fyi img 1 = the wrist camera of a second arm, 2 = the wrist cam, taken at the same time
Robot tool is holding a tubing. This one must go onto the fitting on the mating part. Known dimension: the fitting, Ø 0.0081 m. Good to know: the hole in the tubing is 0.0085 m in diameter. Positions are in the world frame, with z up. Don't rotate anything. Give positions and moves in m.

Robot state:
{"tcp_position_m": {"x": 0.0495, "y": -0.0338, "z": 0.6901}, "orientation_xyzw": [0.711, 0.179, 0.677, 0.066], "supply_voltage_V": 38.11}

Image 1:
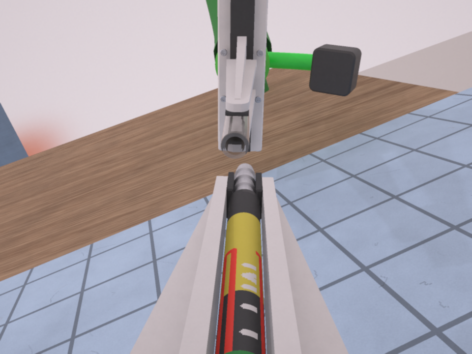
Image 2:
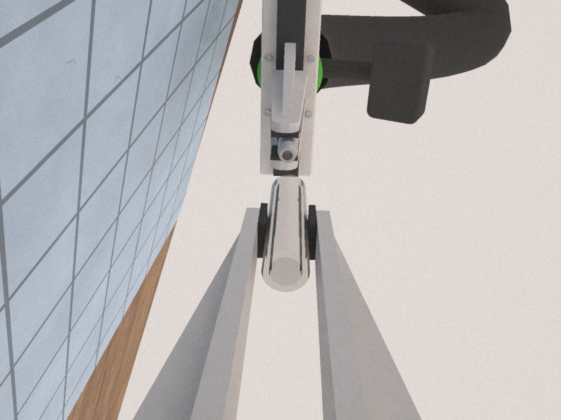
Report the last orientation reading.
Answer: [0.711, 0.179, 0.677, 0.066]

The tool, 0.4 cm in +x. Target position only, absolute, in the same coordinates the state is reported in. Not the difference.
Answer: {"x": 0.0535, "y": -0.0338, "z": 0.6901}
